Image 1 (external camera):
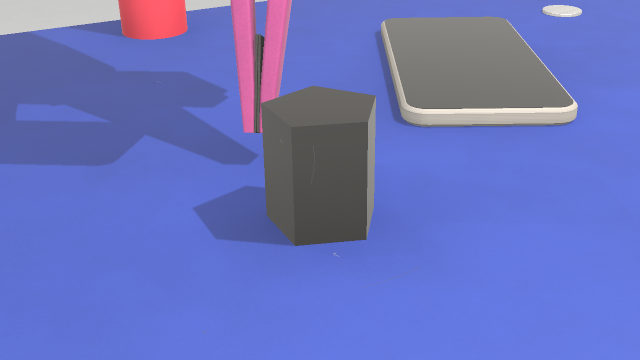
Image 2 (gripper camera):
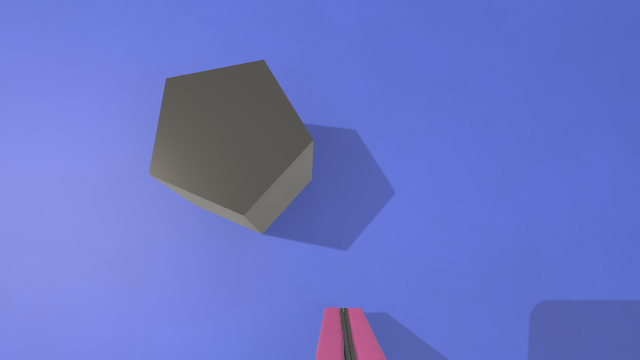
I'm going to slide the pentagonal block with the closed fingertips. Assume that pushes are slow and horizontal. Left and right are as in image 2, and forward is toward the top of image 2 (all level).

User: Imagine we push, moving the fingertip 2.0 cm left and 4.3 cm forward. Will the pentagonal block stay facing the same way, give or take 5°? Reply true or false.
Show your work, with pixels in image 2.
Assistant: The push goes from [342, 327] to [271, 172].
In image 2, it goes mostly up.
The center of mass is at [240, 156]. Projected to the push's height, it's at [244, 163].
The push's line passes right of the center of mass.
Pushing up, right of the center of mass, turns it counterclockwise.
Answer: false

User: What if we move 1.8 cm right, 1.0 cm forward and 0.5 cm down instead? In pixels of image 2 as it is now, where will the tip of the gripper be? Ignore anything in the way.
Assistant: [401, 288]

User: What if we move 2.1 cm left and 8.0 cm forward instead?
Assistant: [273, 59]

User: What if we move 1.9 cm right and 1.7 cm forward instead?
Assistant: [410, 263]

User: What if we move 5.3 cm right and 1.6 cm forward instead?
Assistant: [527, 267]

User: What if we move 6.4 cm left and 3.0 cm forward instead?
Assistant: [116, 217]
